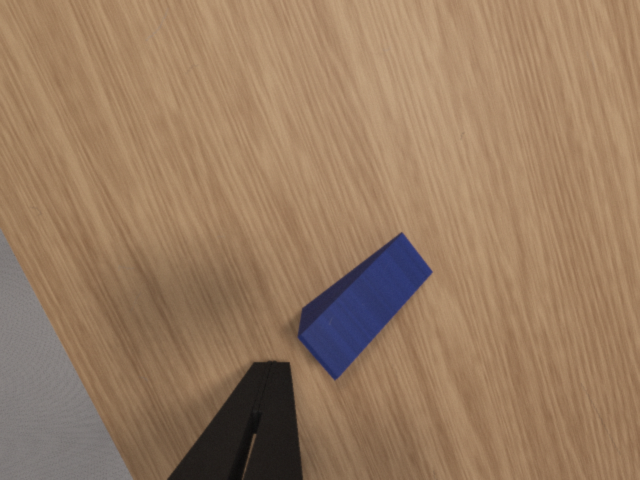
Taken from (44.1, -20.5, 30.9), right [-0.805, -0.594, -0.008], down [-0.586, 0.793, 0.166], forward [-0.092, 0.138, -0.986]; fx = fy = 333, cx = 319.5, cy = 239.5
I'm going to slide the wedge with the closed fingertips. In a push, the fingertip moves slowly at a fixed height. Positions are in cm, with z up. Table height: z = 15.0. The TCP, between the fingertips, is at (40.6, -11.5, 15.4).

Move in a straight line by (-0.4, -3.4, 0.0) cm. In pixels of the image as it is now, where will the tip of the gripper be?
(319, 323)

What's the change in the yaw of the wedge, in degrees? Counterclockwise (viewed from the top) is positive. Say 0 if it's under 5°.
0
